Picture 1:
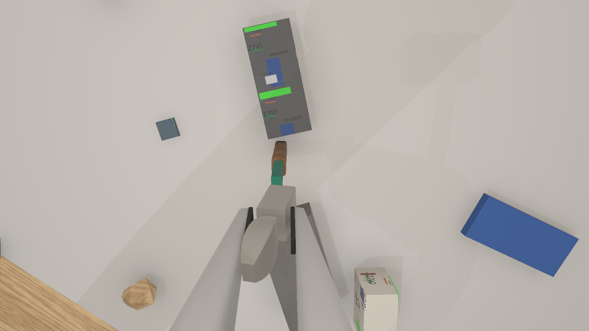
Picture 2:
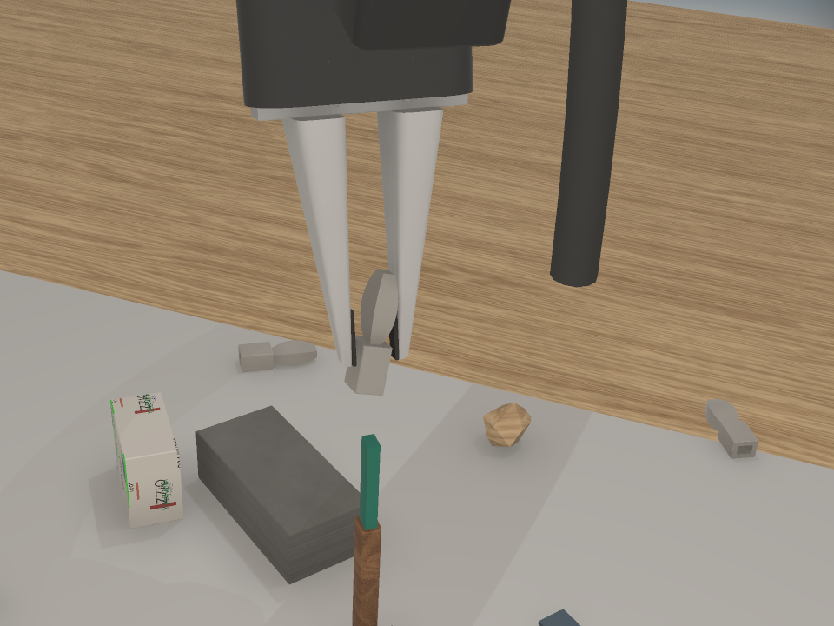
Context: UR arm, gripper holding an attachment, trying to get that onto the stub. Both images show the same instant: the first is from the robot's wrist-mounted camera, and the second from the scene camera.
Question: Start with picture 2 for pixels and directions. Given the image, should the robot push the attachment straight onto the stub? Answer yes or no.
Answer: No. Swing the attachment's rear end 9 degrees left and 18 degrees towards the camera, pivoting on its leading end. Shift the attachment 4.5 mm right and 1.5 mm away from the camera. Then push it straight on.
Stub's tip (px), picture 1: [276, 184]
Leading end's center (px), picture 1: [283, 199]
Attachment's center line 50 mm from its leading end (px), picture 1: [254, 260]
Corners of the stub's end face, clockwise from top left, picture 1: [270, 176], [281, 176], [282, 192], [271, 192]
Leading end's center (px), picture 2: [363, 388]
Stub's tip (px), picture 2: [371, 441]
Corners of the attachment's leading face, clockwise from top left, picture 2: [343, 381], [371, 383], [383, 395], [355, 393]
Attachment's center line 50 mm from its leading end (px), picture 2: [382, 287]
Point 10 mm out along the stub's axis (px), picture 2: [371, 424]
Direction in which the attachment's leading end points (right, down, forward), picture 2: [-0.19, 0.96, 0.21]
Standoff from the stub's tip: 31.9 mm
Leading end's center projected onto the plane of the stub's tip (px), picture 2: [361, 442]
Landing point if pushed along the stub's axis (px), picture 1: [284, 184]
